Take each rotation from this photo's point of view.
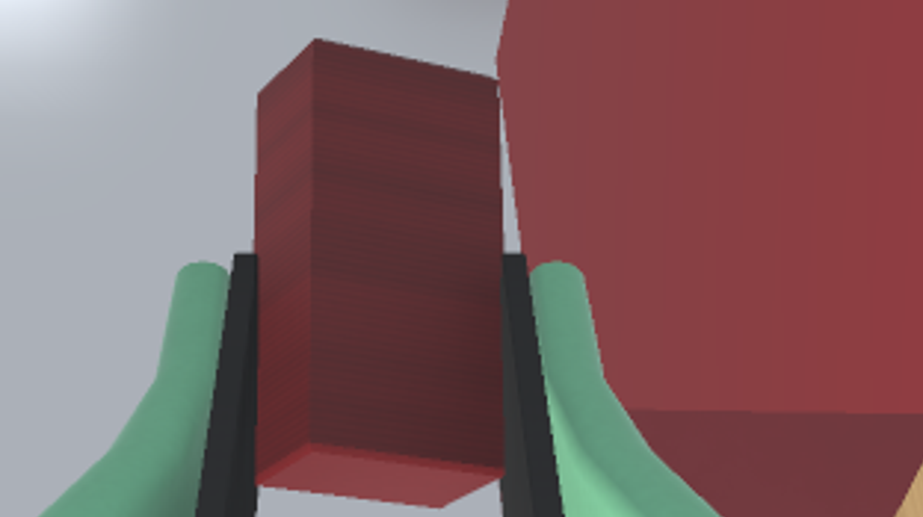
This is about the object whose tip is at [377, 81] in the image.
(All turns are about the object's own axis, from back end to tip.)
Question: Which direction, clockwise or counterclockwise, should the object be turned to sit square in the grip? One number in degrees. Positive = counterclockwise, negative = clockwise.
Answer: 26
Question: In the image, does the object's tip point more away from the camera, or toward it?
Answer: Away
